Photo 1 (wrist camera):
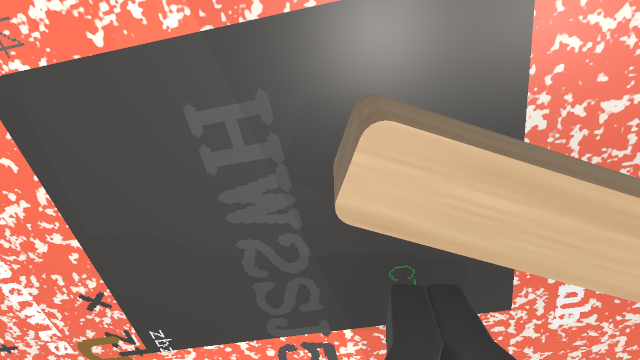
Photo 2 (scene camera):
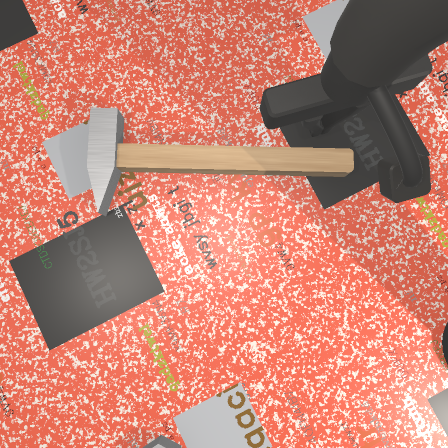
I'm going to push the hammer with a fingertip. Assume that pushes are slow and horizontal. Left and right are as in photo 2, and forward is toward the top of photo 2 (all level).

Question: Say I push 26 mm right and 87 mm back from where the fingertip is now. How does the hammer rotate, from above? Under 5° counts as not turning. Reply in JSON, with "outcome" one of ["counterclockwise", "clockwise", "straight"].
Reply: {"outcome": "clockwise"}
